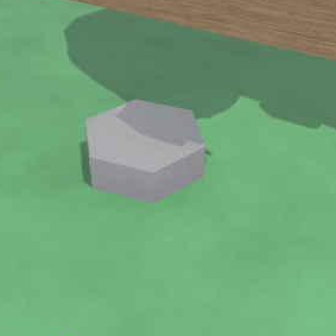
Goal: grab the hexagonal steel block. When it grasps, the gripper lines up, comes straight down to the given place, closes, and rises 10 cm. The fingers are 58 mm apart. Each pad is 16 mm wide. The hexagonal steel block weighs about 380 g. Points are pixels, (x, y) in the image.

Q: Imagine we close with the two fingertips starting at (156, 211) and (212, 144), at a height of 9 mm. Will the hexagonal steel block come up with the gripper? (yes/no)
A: no
